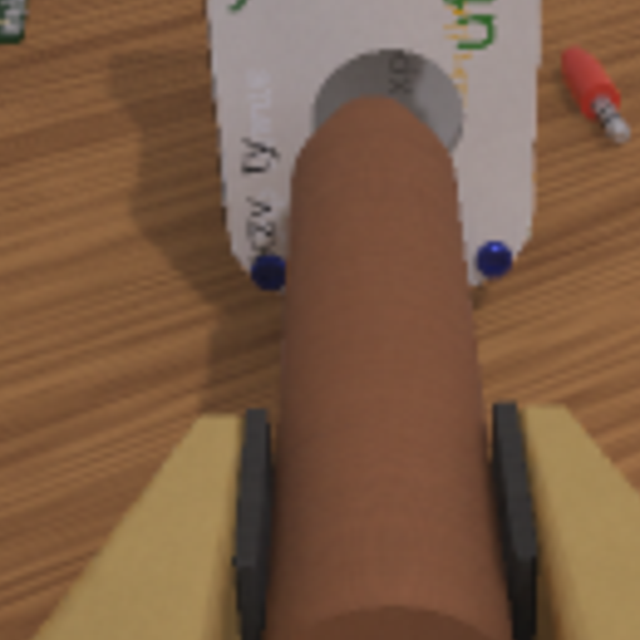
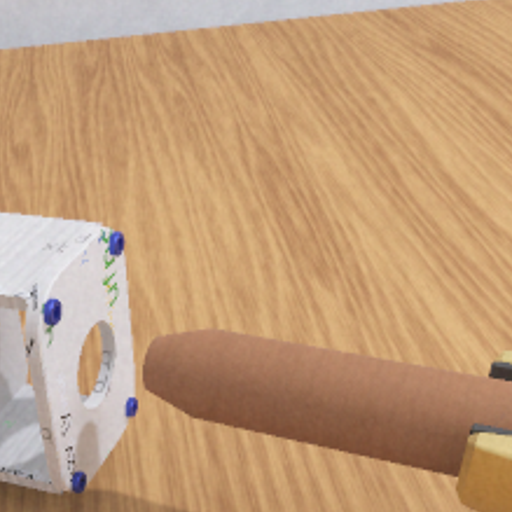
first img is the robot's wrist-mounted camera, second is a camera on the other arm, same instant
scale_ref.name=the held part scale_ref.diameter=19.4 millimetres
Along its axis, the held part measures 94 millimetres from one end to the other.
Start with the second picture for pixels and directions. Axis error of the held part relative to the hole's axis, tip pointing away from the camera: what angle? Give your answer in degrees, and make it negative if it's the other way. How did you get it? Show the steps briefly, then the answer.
If it were straight, the held part would be seen about 70° from end-on
It's seen about 67° from end-on
Its rear end leans 70 - 67 = 3° nearer to the camera, so its tip points further from the camera
Answer: 3
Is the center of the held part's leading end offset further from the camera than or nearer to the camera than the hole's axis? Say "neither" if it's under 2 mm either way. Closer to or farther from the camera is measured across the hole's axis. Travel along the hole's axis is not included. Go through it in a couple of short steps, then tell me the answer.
The second picture: tip at (154, 363), hole at (97, 365)
The first picture: tip at (372, 141), hole at (387, 121)
Let g be the gap along the axis, d the offset away from the second picture's camera, and s the offset downward in the second picture
s ≈ -2.4 mm
In the second picture it looks 12.4 mm out along the axis: 0.91 g + 0.41 d = 12.4
In the first picture it looks -2.3 mm across the axis (right is positive): 0.73 d - 0.68 s = -2.3
Solving: g = 16.1 mm, d = -5.4 mm
Answer: nearer
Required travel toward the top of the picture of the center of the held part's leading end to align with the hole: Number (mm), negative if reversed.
-2.4
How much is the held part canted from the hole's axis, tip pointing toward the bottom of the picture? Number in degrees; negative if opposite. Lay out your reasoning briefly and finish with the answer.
Tip at (154, 363)
50 mm back along its center line: (384, 410)
If it were straight, that would be at (387, 403)
The difference has a component of 7.5 px toward the bottom of the picture
At about 5.14 px/mm, that's 7.5 / 5.14 = 1.5 mm
Its rear end leans asin(1.5 / 50) = 2° that way, so its tip points toward the top of the picture
Answer: -2
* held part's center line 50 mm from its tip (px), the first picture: (379, 370)
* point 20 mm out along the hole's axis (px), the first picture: (399, 192)
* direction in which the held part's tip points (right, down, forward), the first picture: [-0.03, -0.58, 0.82]
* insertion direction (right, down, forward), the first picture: [-0.08, -0.57, 0.82]
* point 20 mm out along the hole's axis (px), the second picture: (177, 378)
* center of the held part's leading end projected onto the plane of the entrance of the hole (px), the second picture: (89, 352)
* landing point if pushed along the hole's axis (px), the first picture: (364, 87)
